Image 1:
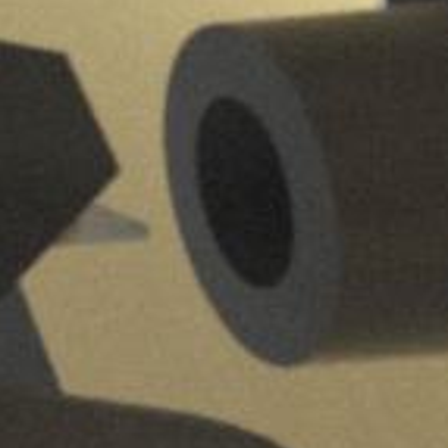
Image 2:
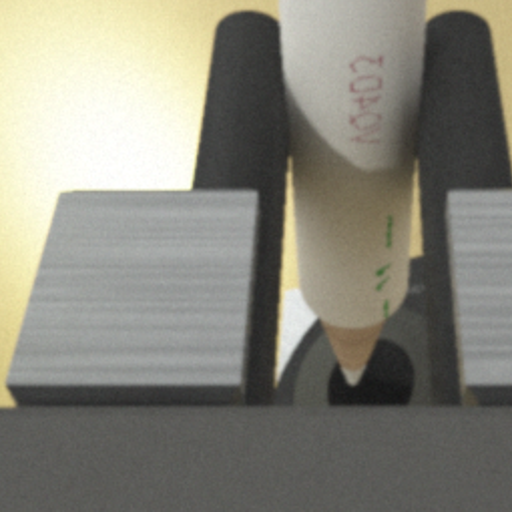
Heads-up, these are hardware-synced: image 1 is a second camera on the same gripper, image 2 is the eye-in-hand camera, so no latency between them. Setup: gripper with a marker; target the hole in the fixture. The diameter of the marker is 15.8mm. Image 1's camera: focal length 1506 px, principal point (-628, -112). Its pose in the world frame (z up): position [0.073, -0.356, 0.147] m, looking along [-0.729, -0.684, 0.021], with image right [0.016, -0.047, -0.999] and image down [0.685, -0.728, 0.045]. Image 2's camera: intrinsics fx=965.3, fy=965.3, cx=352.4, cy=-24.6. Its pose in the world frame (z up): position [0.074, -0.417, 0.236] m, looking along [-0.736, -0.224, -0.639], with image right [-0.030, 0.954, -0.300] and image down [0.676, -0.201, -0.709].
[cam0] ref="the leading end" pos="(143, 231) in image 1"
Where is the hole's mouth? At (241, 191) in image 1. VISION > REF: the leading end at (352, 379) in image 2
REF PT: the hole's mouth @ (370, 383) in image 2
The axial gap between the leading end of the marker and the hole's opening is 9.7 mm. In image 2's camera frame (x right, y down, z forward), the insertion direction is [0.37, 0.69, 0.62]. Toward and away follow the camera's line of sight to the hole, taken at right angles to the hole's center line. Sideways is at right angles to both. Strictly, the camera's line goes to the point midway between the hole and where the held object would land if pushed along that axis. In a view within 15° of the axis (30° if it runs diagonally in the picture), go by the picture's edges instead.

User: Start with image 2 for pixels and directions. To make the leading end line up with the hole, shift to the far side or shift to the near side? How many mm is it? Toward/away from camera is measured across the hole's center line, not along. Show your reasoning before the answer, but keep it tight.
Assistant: Image 2: leading end at (352, 379), hole at (370, 383)
Image 1: leading end at (143, 231), hole at (241, 191)
Let g be the gap along the axis, d the offset away from image 2's camera, and s the offset to the right in image 2
s ≈ -1.7 mm
In image 2 it looks 2.4 mm out along the axis: 0.53 g + 0.85 d + 0.01 s = 2.4
In image 1 it looks 7.8 mm out along the axis: 0.91 g + 0.39 d - 0.13 s = 7.8
Solving: g = 9.7 mm, d = -3.2 mm
=> far side, 3.2 mm
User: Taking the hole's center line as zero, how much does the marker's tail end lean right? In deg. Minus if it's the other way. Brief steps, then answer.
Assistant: Leading end at (352, 379)
50 mm back along its center line: (352, 197)
If it were straight, that would be at (214, 216)
The difference has a component of 116.4 px right
At about 7.74 px/mm, that's 116.4 / 7.74 = 15.0 mm
Its tail end leans asin(15.0 / 50) = 17° that way, so its leading end points left
=> 17
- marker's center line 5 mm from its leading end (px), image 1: (90, 222)
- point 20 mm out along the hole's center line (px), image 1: (2, 210)
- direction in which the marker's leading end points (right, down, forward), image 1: [0.97, 0.19, 0.17]
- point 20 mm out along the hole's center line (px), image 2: (325, 330)
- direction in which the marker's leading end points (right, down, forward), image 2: [0.00, 0.75, 0.66]
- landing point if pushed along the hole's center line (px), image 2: (373, 404)
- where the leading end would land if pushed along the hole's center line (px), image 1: (262, 222)
